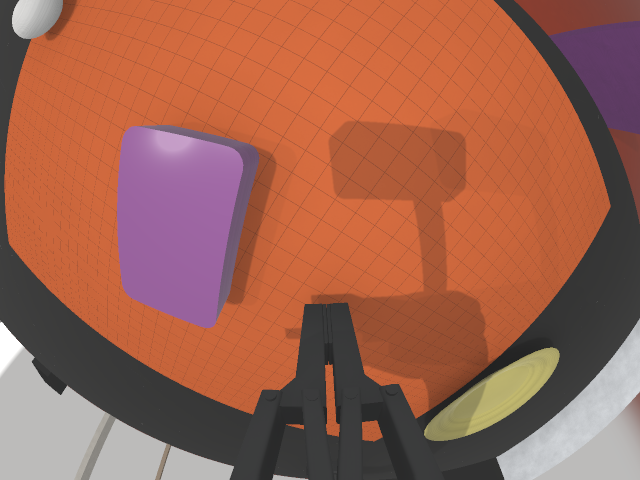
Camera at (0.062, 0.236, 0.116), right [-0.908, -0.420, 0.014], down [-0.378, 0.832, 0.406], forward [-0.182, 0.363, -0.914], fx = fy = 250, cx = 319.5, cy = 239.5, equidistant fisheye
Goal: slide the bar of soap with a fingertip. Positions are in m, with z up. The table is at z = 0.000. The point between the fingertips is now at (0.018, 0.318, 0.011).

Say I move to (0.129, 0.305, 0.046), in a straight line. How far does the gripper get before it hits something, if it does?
About 0.046 m

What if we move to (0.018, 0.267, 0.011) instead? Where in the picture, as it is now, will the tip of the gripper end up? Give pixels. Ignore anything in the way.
(372, 239)

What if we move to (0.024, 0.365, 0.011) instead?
(286, 360)

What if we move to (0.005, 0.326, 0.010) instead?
(341, 329)

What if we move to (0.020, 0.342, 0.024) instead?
(306, 358)
